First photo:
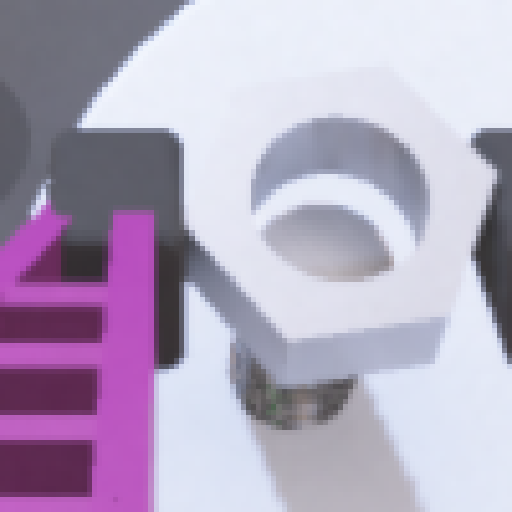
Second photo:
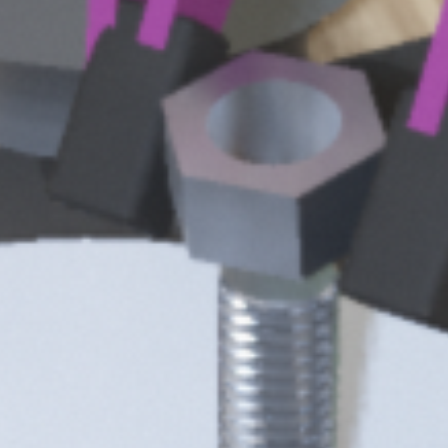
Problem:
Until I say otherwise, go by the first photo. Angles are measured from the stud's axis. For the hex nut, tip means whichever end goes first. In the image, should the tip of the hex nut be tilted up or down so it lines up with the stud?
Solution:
up
